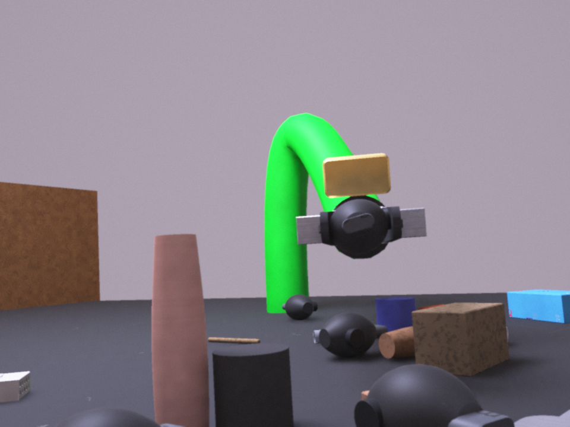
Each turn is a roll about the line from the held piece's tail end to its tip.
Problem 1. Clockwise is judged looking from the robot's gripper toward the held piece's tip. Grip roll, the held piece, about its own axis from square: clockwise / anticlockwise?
Clockwise
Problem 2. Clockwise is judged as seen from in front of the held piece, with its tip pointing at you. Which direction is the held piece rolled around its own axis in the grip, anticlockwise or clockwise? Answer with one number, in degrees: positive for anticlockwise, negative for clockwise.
12.7
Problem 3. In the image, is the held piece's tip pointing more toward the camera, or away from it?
Toward
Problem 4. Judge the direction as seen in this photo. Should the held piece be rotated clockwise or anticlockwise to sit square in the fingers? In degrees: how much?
12.7° clockwise
